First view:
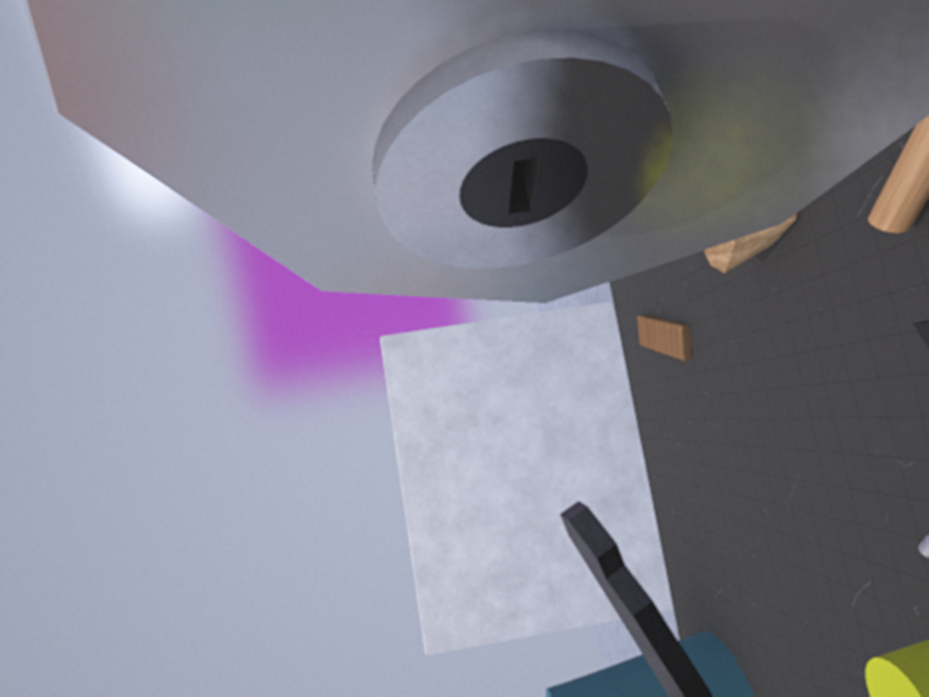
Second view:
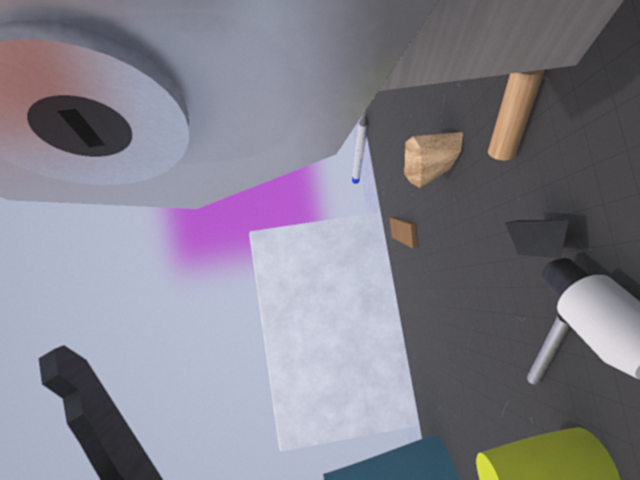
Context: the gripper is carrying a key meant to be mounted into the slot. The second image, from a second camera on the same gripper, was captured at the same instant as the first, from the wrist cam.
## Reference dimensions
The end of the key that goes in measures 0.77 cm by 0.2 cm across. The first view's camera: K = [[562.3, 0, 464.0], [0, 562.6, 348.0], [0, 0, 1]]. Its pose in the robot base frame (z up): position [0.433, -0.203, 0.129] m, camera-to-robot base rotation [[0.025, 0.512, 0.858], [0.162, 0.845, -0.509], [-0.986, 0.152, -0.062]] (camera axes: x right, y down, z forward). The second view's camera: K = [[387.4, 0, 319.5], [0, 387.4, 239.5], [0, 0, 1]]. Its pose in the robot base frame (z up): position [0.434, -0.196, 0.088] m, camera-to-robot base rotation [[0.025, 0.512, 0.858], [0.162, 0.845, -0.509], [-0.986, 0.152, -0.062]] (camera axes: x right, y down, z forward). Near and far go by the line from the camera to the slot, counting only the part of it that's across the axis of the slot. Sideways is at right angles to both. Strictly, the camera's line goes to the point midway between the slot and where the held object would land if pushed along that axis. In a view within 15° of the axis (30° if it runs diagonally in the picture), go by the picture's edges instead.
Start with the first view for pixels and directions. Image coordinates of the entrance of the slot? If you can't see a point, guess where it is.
[523, 187]

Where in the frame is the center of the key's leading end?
[573, 510]

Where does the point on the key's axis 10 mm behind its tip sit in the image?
[635, 609]

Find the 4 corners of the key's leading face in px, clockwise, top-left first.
[559, 513], [578, 500], [587, 506], [568, 520]

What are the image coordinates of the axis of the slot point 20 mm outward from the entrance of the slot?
[568, 360]

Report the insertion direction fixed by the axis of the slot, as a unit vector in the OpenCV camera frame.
[-0.16, -0.90, 0.40]

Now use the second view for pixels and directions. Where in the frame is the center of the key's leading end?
[51, 351]

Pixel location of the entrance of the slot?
[82, 129]

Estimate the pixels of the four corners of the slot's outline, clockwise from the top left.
[56, 110], [75, 108], [105, 145], [88, 147]

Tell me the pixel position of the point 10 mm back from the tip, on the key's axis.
[95, 419]

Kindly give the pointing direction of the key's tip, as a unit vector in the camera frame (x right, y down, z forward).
[-0.53, -0.85, -0.02]

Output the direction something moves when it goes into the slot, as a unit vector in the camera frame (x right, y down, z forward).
[-0.16, -0.90, 0.40]

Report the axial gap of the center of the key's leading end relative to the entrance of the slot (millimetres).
32.7

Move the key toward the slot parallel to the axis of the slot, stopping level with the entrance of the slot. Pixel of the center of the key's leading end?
[75, 139]

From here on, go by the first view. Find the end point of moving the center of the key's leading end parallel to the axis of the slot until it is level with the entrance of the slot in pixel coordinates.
[500, 203]

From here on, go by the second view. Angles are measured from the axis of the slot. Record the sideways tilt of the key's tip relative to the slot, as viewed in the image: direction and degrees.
Left, 32°

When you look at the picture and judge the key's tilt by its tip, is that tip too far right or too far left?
The tip is too far left.

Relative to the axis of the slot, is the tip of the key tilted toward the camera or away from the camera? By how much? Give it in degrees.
6 degrees toward

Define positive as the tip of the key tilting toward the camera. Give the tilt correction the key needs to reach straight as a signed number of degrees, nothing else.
-6

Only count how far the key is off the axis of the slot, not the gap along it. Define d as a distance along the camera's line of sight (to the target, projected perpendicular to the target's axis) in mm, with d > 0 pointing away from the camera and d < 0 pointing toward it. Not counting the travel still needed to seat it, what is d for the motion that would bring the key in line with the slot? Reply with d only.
-3.0

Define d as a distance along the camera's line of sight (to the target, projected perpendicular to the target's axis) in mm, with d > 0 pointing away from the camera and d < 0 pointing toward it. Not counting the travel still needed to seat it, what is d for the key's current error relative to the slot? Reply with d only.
3.0

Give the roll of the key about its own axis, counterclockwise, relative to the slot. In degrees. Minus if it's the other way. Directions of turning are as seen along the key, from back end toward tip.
0
